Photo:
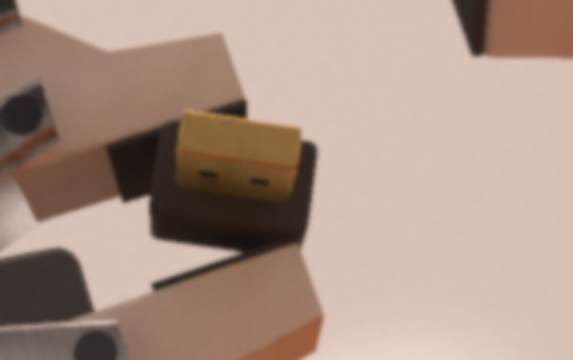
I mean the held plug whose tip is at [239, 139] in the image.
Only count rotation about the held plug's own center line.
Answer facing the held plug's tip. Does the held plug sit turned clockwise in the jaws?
yes

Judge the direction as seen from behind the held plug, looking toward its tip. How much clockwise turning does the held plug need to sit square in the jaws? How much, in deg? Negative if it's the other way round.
27

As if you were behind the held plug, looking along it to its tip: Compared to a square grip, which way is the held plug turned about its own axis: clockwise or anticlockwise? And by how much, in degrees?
27 deg anticlockwise
